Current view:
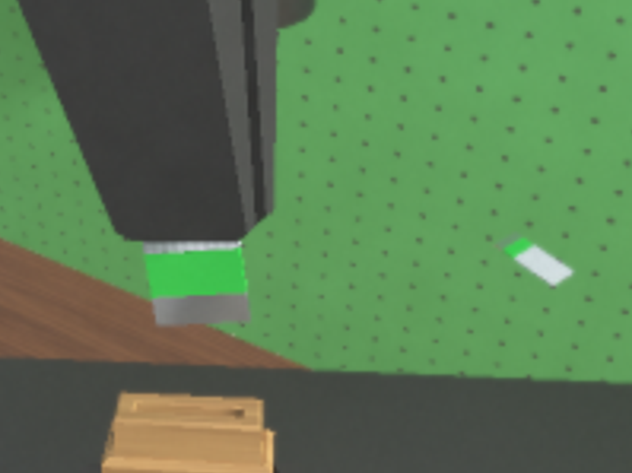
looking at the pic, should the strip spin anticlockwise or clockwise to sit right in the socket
anticlockwise
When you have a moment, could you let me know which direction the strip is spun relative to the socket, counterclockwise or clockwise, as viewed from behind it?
Clockwise
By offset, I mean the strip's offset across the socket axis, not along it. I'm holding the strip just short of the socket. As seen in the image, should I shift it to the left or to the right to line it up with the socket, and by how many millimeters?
To the left, 2.0 mm
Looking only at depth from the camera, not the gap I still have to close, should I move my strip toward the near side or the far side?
Toward the near side.
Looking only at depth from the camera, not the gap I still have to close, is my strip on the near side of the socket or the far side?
It's on the far side.
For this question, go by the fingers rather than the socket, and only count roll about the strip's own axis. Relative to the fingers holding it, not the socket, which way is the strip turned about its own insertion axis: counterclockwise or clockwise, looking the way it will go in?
Counterclockwise
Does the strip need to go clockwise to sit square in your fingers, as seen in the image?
Yes
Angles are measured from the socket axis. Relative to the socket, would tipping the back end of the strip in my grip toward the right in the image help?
Yes
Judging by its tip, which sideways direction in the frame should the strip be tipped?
Left
